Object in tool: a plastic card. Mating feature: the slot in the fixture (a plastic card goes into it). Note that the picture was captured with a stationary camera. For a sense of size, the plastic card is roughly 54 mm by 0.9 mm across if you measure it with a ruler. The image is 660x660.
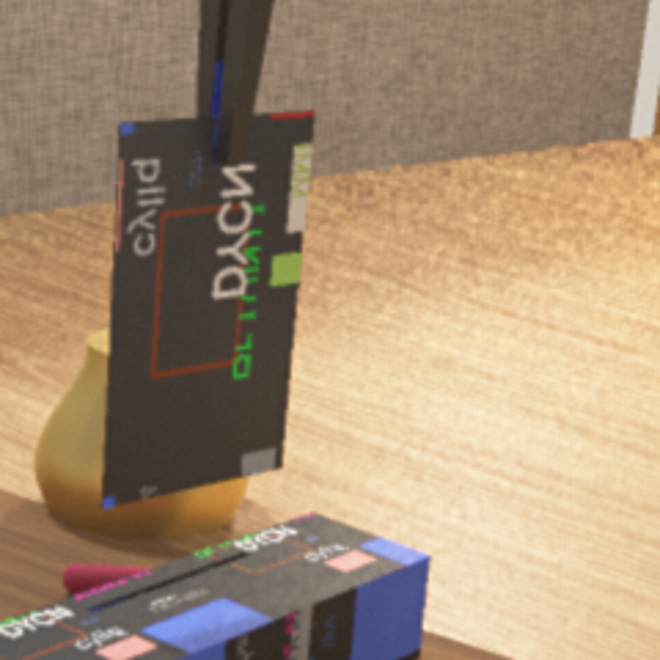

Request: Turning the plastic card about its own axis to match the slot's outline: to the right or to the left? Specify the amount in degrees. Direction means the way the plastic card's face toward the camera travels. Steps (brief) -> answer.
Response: Across its tip, its midline runs from (106, 507) to (277, 469)
Matched to the slot, that would run from (117, 512) to (266, 465)
So it's rolled about 8° to the left
Answer: 8 degrees right

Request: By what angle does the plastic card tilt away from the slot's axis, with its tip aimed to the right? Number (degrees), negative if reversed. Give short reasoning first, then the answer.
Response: Tip at (195, 487)
50 mm back along its center line: (209, 279)
If it were straight, that would be at (206, 278)
The difference has a component of 3.3 px to the right
At about 4.47 px/mm, that's 3.3 / 4.47 = 0.7 mm
Its top leans asin(0.7 / 50) = 1° that way, so its tip points to the left
Answer: -1

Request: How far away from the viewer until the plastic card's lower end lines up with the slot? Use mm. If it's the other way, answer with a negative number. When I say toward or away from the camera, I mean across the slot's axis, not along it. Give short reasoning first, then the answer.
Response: Tip at (195, 487), slot at (172, 580)
Gap along the axis ≈ 25.4 mm
Pushed straight in, it lands at (189, 586)
Its miss has a component of 5.0 px toward the viewer
Scale that way ≈ 1.63 px/mm
Offset = 5.0 / 1.63 = 3.1 mm
Answer: +3.1

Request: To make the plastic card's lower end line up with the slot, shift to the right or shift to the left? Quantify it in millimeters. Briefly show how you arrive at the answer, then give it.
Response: Tip at (195, 487), slot at (172, 580)
Gap along the axis ≈ 25.4 mm
Pushed straight in, it lands at (189, 586)
Its miss has a component of 18.0 px to the right
Scale that way ≈ 4.15 px/mm
Offset = 18.0 / 4.15 = 4.3 mm
Answer: 4.3 mm left

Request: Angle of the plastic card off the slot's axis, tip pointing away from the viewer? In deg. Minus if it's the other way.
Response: +1

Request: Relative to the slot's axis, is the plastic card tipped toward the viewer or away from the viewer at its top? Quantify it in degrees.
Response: 1 degree toward

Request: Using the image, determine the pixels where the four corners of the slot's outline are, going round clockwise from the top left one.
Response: (90, 608), (242, 553), (247, 554), (95, 610)

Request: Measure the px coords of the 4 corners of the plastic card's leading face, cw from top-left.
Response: (105, 506), (275, 469), (278, 470), (108, 507)

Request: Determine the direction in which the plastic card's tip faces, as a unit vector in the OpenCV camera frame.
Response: [-0.10, 0.90, 0.43]
